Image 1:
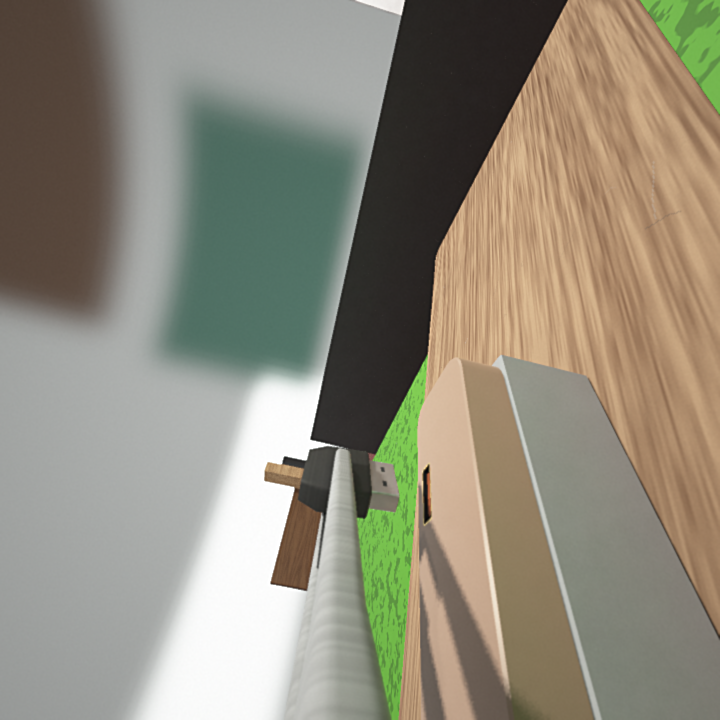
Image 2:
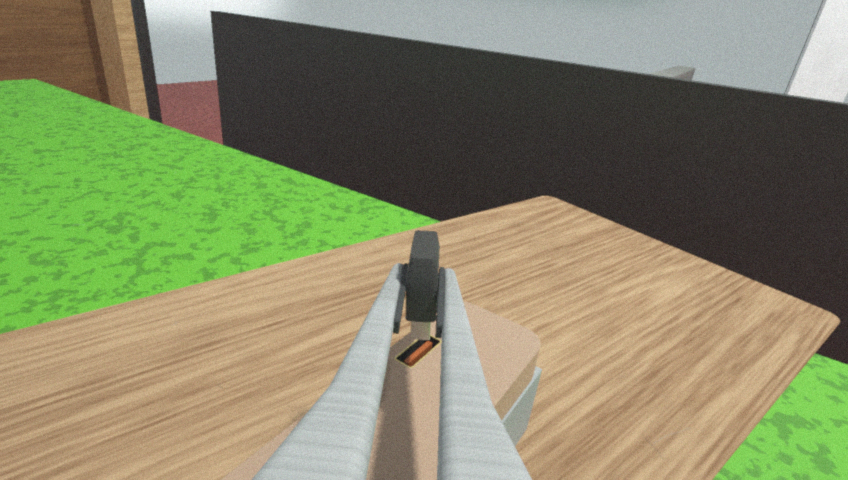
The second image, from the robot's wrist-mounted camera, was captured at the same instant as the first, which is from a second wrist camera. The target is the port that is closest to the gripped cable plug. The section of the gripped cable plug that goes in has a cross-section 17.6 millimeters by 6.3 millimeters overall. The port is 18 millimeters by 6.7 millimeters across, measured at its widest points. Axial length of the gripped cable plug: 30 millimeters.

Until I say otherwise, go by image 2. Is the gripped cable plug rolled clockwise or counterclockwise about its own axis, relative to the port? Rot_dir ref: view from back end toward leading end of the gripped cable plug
Counterclockwise

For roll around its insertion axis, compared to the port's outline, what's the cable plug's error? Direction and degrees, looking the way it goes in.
Counterclockwise 32°

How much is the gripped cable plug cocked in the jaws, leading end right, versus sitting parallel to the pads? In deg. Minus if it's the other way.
3
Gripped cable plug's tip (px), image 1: (394, 486)
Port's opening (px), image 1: (426, 493)
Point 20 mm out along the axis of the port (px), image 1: (367, 480)
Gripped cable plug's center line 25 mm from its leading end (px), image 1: (318, 474)
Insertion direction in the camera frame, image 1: [0.97, 0.23, 0.08]
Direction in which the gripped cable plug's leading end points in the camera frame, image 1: [0.98, 0.18, 0.07]
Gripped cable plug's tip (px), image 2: (421, 323)
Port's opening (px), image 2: (418, 349)
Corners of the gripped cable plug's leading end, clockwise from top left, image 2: (413, 307), (431, 308), (429, 340), (409, 339)
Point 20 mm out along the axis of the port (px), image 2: (424, 300)
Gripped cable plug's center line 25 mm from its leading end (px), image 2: (424, 257)
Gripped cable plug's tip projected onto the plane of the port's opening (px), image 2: (418, 349)
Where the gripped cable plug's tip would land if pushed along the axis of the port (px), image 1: (426, 493)

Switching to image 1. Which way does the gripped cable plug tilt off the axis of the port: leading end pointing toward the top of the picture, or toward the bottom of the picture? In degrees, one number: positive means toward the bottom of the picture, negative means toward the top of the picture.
-3

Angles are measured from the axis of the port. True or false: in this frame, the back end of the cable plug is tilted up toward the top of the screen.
False
